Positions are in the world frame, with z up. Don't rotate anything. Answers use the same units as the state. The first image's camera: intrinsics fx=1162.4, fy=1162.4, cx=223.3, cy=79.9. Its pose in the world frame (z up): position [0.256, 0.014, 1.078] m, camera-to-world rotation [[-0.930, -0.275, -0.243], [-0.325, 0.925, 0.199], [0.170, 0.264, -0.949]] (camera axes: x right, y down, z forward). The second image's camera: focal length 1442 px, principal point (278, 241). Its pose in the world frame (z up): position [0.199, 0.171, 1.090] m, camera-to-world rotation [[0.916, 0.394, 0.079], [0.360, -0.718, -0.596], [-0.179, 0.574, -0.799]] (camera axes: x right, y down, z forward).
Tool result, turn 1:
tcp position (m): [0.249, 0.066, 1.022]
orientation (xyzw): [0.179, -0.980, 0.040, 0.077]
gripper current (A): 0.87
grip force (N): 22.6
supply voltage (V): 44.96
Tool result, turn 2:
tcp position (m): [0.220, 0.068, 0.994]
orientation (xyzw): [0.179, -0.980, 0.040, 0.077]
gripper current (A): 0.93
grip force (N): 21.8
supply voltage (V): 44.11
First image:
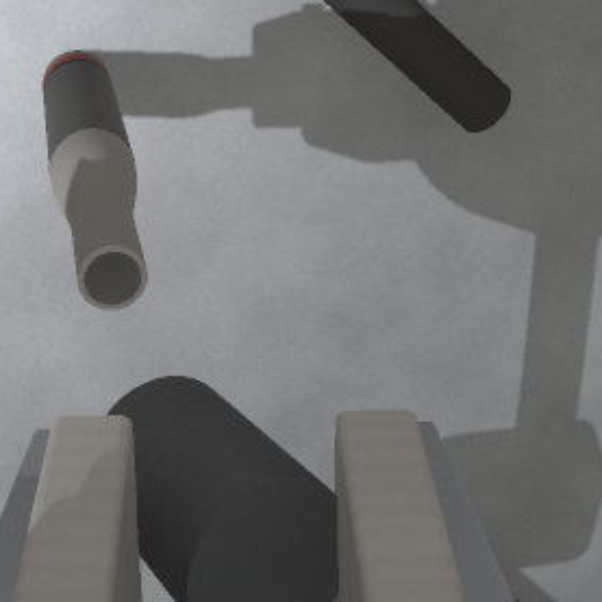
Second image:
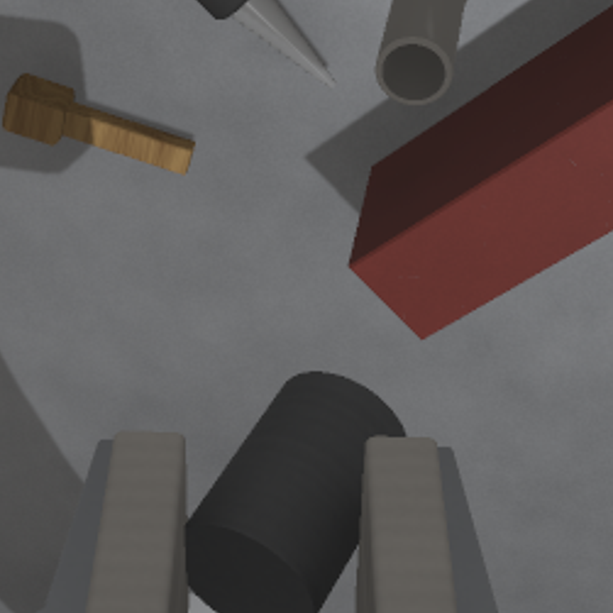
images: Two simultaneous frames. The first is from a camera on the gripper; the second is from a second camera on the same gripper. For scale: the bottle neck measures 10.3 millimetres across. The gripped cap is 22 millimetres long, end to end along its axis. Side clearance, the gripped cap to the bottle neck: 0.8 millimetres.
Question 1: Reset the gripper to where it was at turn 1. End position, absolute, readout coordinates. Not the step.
[0.249, 0.066, 1.022]

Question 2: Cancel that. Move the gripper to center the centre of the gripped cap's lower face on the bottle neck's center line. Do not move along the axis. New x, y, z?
[0.217, 0.077, 0.994]
